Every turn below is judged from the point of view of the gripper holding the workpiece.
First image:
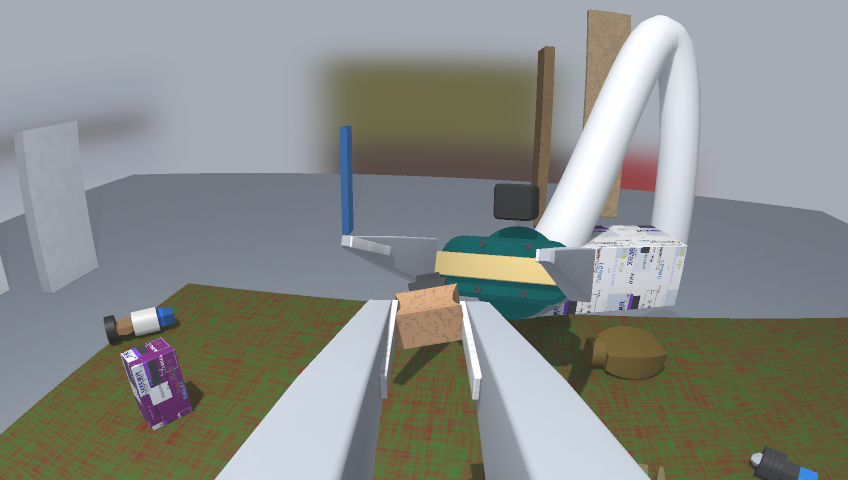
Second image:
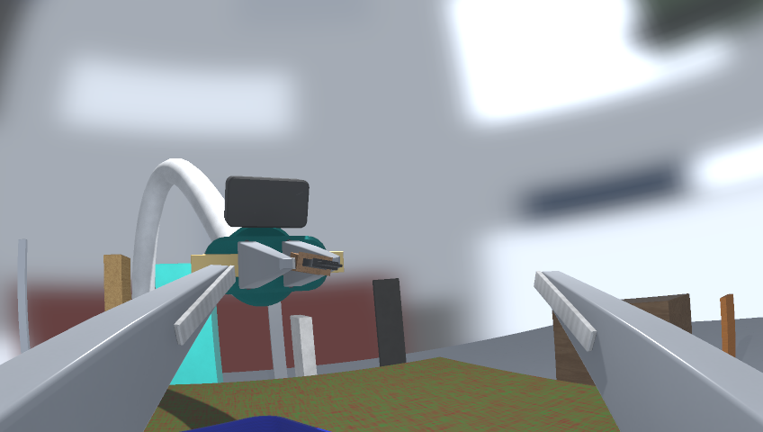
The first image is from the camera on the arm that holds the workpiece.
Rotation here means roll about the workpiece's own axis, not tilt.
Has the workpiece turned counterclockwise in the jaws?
yes
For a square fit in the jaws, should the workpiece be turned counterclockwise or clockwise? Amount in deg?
11° clockwise
